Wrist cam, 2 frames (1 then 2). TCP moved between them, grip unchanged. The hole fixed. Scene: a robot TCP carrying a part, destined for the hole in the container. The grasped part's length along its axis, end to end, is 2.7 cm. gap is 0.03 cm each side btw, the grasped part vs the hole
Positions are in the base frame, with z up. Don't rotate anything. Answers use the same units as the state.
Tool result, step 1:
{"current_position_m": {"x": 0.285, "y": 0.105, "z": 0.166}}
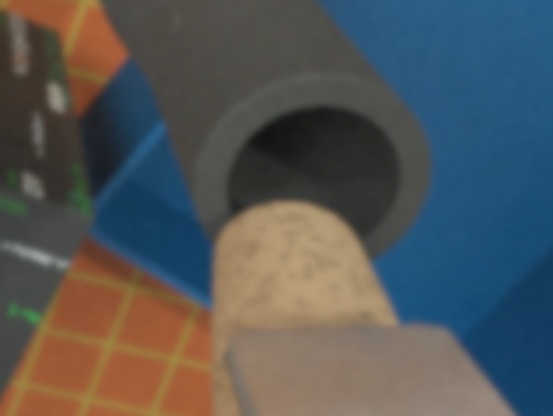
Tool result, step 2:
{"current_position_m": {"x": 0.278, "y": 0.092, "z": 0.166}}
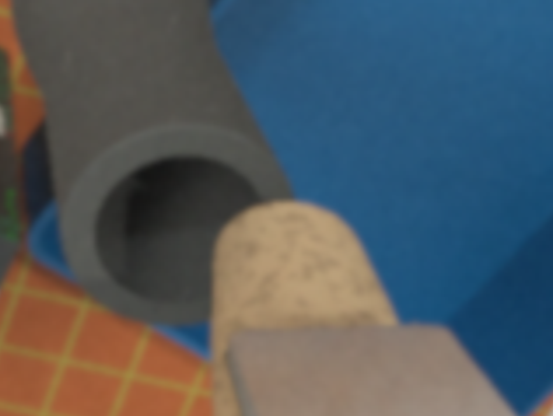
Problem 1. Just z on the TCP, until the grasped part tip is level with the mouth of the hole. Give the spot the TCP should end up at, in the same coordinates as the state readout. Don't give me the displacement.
{"x": 0.278, "y": 0.092, "z": 0.163}
